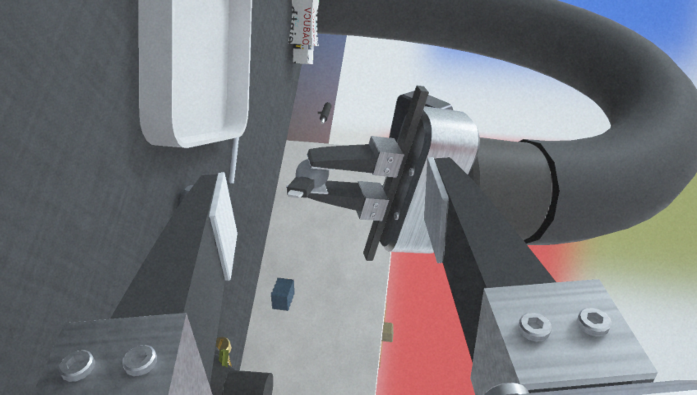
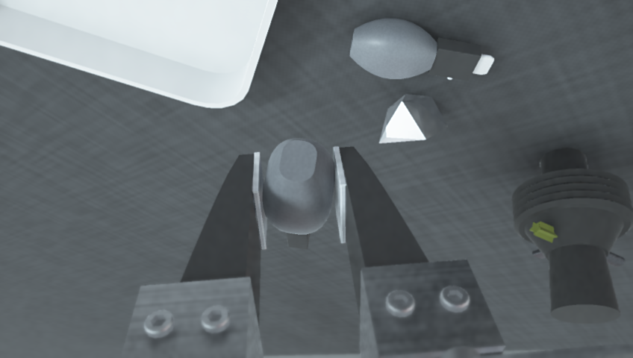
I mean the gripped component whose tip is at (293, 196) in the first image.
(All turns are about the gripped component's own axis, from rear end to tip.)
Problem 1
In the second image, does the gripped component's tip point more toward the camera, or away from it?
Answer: away
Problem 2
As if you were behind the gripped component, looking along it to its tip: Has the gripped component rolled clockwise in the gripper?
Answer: yes
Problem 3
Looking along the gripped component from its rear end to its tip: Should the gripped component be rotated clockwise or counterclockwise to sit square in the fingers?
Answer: counterclockwise
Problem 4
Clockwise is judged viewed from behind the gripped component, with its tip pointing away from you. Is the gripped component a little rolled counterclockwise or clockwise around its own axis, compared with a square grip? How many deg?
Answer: clockwise, 13 deg
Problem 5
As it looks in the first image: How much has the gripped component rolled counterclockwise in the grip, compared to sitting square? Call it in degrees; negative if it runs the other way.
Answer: 13
